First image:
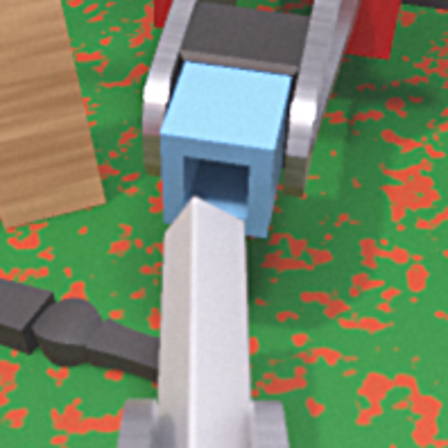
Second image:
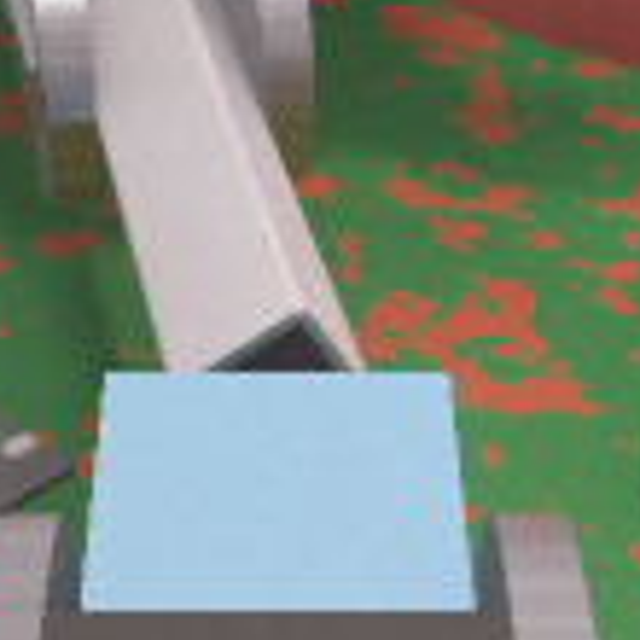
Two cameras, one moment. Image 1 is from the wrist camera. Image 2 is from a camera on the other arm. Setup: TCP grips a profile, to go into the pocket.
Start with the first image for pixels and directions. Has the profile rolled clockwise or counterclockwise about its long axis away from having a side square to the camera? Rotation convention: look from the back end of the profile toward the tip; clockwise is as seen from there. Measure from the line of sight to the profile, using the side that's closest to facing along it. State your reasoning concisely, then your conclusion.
Across its tip, its midline runs from x=178, y=216 to x=229, y=241
Square to the camera, that would run from x=174, y=228 to x=234, y=229
So it's rolled about 32° clockwise
Answer: Clockwise

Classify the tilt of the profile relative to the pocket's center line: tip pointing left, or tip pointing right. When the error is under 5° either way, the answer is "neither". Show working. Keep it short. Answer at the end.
Tip at x=204, y=229
30 mm back along its center line: x=203, y=372
If it were straight, that would be at x=165, y=367
The difference has a component of 38.5 px right
At about 6.89 px/mm, that's 38.5 / 6.89 = 5.6 mm
Its back end leans asin(5.6 / 30) = 11° that way, so its tip points left
Answer: Left

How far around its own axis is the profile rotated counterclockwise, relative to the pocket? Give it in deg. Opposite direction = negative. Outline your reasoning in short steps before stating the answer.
Across its tip, its midline runs from x=178, y=216 to x=229, y=241
Matched to the pocket, that would run from x=174, y=228 to x=234, y=229
So it's rolled about 32° clockwise
Answer: -32

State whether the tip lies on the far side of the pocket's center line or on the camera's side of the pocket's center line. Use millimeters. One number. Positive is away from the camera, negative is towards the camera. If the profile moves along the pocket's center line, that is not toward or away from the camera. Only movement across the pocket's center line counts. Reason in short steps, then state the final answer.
The first image: tip at x=204, y=229, pocket at x=216, y=188
The second image: tip at x=278, y=403, pocket at x=278, y=507
Let g be the gap along the axis, d the offset away from the first image's camera, and s the offset to the right in the first image
s ≈ 0.0 mm
In the first image it looks 6.9 mm out along the axis: 0.64 g + 0.77 d = 6.9
In the second image it looks 6.4 mm out along the axis: 0.61 g - 0.77 d - 0.16 s = 6.4
Solving: g = 10.6 mm, d = 0.1 mm
Answer: 0.1

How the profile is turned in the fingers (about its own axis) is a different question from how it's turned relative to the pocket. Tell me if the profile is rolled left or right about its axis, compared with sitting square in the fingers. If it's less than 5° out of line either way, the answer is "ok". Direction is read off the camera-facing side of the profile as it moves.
Right
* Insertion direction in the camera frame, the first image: [0.16, -0.81, 0.56]
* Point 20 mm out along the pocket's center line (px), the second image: x=277, y=320
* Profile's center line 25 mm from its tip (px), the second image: x=211, y=207
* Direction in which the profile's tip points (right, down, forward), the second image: [0.23, 0.62, -0.75]
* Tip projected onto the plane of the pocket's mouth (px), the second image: x=278, y=508
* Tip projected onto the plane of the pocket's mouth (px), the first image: x=215, y=188

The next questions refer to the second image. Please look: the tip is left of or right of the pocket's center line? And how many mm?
0.0 mm
